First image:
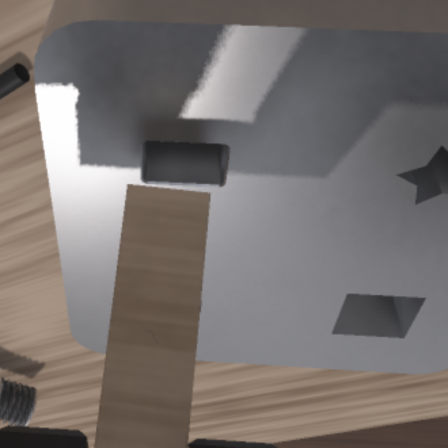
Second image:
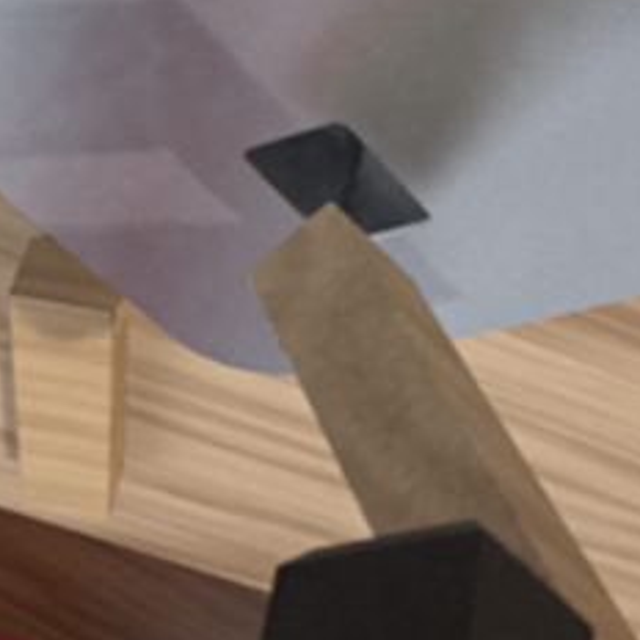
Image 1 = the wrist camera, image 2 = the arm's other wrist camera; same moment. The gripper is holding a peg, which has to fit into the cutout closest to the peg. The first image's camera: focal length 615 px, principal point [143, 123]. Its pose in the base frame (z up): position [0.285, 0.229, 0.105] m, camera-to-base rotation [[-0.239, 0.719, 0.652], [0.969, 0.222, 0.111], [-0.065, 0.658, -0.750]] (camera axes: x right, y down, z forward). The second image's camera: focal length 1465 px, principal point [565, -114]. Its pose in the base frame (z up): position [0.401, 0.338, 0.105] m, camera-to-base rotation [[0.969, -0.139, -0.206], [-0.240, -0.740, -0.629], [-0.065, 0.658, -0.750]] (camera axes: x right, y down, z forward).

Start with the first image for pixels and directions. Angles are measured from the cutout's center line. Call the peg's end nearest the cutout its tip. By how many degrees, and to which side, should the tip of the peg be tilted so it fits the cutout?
4° to the left
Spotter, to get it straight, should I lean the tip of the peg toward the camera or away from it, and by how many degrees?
Away from the camera, 34°
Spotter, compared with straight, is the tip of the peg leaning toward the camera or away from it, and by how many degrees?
Toward the camera, 34°
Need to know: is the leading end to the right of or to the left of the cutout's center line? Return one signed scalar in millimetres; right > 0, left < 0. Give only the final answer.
-2.3
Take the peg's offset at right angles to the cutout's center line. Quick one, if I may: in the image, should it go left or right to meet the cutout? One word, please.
right
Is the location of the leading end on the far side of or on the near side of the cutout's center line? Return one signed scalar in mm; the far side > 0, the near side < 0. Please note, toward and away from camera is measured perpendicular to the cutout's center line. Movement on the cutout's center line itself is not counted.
-0.7
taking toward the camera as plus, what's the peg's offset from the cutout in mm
+0.7 mm
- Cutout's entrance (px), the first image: [184, 164]
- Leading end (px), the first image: [169, 192]
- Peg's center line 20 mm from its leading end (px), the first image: [154, 324]
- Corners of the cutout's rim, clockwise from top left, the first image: [142, 141], [228, 145], [223, 186], [142, 182]
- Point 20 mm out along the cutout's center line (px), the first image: [181, 264]
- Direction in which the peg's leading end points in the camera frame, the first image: [0.12, -0.96, 0.25]
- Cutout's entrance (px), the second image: [339, 188]
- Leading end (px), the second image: [332, 277]
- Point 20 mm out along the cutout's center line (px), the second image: [288, 415]
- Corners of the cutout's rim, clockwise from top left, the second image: [242, 153], [341, 122], [432, 222], [337, 247]
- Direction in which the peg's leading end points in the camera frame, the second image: [-0.47, -0.41, 0.78]
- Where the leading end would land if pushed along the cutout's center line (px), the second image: [348, 205]
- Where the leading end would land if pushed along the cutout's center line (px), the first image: [170, 161]
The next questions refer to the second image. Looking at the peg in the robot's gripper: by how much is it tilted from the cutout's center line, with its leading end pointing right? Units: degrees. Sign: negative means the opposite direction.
-28
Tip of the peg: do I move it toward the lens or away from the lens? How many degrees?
Toward the lens, 21°
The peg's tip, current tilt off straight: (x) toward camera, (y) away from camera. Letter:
y
